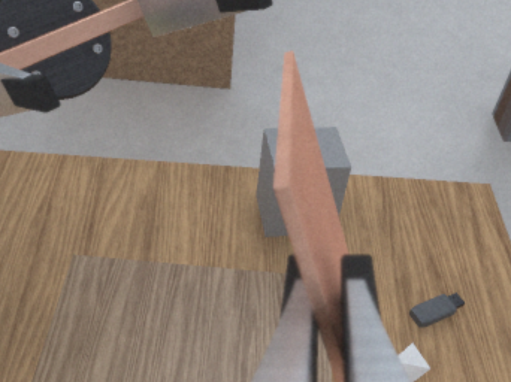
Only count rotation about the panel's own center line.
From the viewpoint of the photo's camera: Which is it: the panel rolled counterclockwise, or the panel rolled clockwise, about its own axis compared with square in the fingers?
counterclockwise
